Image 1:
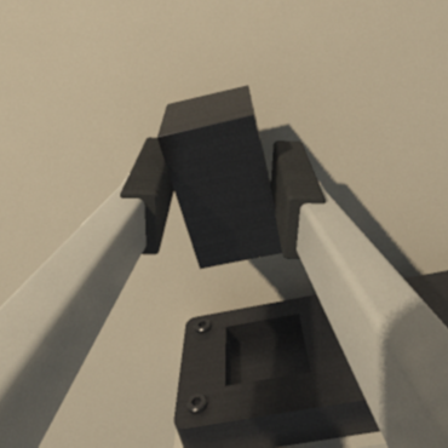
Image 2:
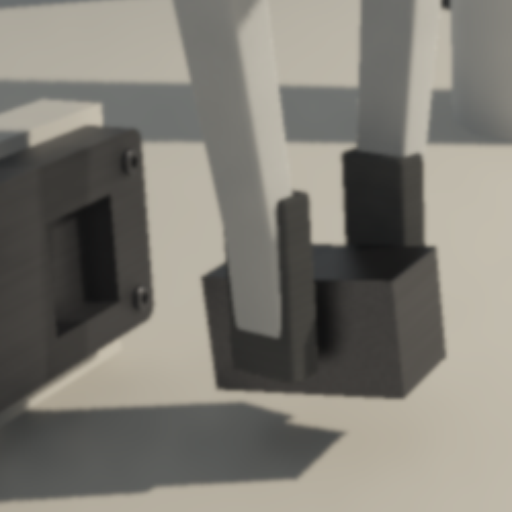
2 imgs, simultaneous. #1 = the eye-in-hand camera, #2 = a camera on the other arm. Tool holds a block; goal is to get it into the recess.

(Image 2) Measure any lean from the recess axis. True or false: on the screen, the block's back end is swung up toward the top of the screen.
True

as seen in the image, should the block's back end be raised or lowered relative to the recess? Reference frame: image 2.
it should be lowered.

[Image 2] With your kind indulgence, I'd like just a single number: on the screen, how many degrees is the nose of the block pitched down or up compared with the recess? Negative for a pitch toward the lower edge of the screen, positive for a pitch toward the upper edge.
-4°

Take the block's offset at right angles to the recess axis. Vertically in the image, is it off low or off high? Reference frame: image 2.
Low

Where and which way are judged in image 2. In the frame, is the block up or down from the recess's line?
It's down from the line in the frame.

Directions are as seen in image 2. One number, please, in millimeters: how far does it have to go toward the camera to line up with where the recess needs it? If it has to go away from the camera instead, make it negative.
+1.6 mm

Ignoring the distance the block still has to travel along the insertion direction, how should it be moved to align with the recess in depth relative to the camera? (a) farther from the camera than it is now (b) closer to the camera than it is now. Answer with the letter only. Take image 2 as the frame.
b
